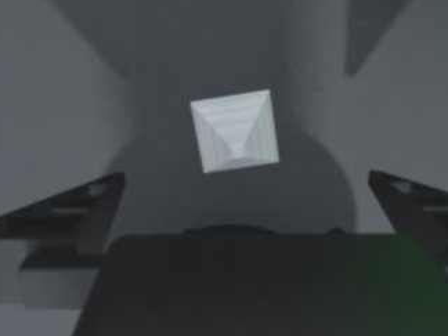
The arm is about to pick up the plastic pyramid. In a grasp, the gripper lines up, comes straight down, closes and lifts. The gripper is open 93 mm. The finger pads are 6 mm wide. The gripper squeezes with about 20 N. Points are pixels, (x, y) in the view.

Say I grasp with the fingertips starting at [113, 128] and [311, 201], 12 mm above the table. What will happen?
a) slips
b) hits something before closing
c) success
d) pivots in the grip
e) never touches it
a
